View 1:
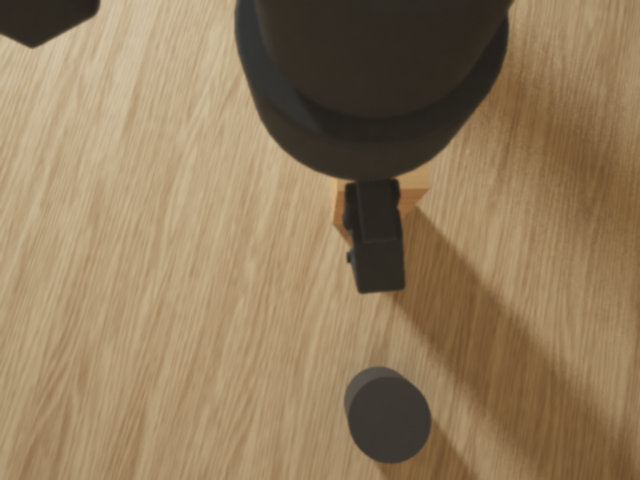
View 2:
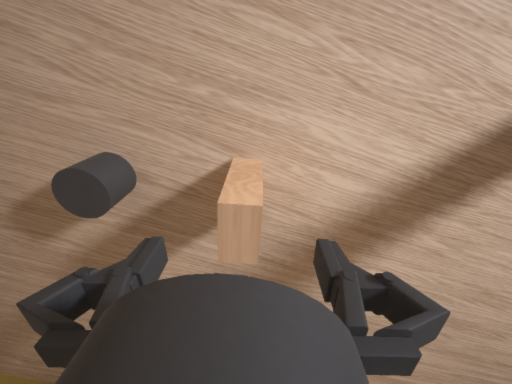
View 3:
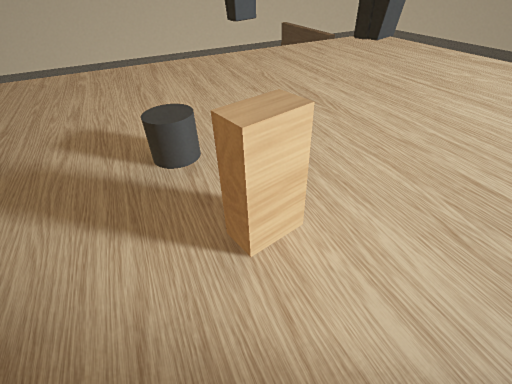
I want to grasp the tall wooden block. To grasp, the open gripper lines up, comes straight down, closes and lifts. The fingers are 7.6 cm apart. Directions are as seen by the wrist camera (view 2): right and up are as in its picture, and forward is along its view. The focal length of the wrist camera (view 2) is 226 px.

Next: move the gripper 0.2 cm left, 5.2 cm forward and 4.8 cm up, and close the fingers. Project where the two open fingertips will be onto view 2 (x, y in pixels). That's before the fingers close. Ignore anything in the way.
(191, 166) and (293, 167)

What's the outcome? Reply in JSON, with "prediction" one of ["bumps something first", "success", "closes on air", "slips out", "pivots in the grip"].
{"prediction": "closes on air"}
